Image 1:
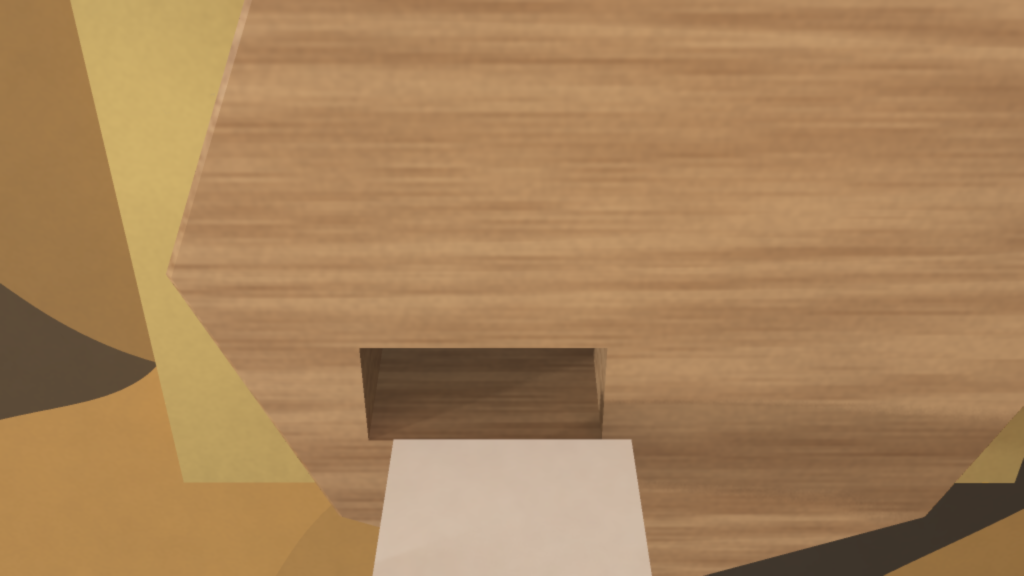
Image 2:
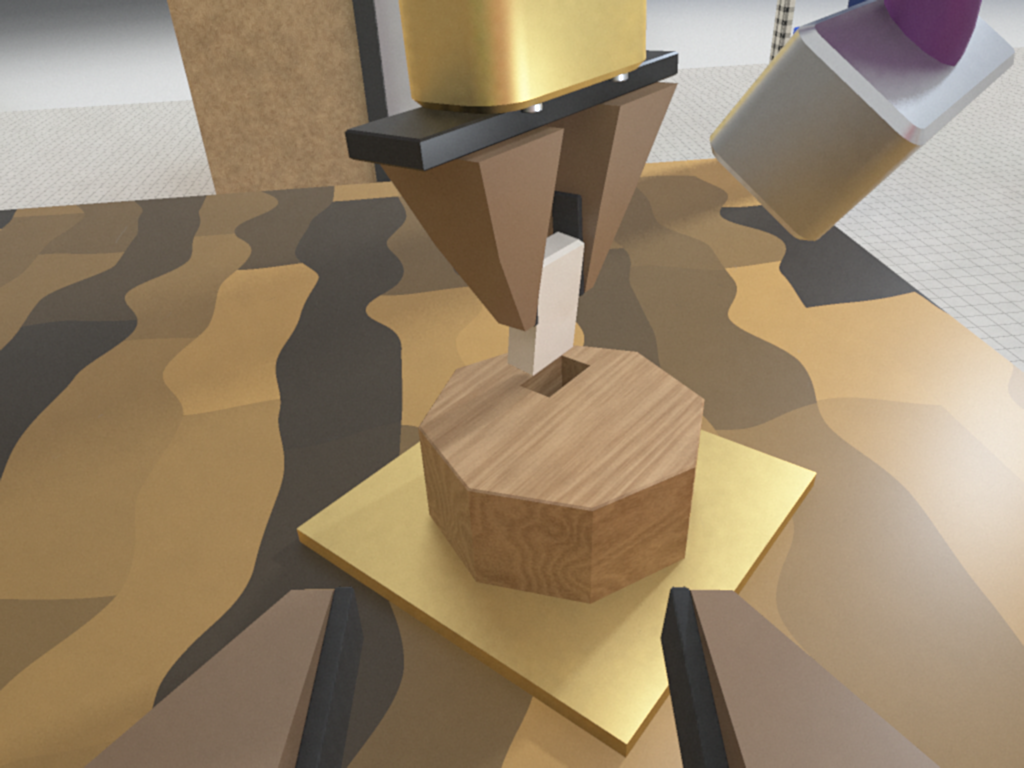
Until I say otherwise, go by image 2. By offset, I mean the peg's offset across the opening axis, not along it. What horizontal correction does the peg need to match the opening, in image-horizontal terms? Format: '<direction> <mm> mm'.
right 4.3 mm
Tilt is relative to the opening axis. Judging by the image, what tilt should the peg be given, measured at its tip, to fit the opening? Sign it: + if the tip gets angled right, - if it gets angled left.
5°
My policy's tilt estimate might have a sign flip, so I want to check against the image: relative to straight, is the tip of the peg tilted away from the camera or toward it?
The tip is tilted away from the camera.
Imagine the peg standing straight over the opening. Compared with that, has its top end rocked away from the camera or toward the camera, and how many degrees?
Toward the camera, 4 degrees.
